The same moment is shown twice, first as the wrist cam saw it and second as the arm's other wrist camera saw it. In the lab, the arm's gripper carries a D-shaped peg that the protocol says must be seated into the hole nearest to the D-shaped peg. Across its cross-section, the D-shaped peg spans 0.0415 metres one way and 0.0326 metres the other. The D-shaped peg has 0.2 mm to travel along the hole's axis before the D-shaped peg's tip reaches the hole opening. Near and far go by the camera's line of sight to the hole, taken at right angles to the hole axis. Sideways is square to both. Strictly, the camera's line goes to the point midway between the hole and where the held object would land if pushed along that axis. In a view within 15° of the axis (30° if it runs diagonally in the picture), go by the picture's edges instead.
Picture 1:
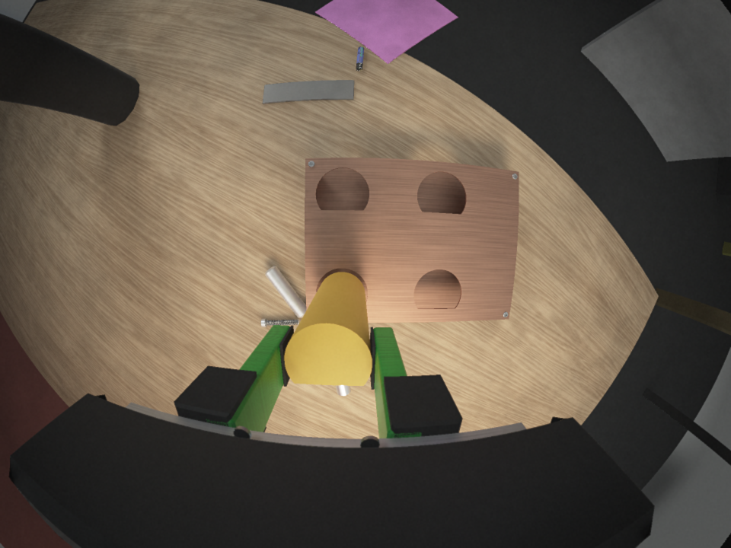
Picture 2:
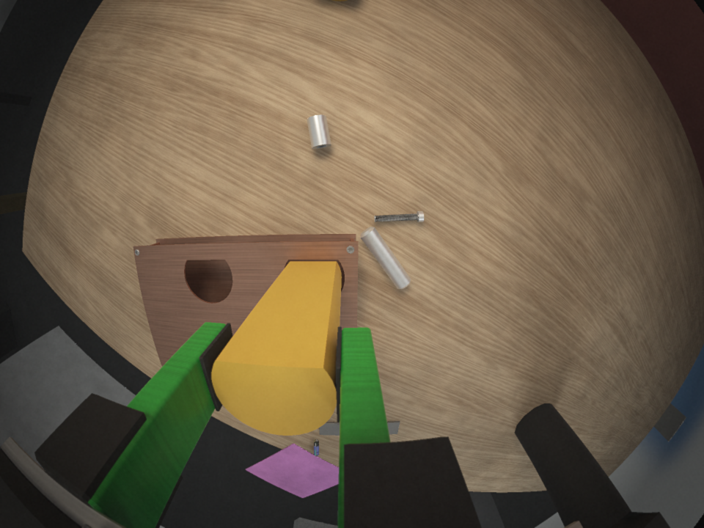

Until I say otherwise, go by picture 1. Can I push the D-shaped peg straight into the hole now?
Yes. It's lined up and straight, so guide it straight in.
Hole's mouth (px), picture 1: [341, 293]
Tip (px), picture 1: [342, 294]
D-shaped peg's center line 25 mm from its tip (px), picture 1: [340, 302]
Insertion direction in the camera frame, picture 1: [0.00, -0.18, 0.98]
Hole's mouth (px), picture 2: [313, 278]
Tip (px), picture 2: [313, 276]
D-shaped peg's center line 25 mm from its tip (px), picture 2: [309, 288]
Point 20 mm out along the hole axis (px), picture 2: [310, 287]
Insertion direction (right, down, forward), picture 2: [0.00, -0.25, 0.97]
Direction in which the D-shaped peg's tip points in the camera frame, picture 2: [0.00, -0.25, 0.97]
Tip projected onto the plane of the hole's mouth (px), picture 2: [313, 276]
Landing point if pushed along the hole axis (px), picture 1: [342, 294]
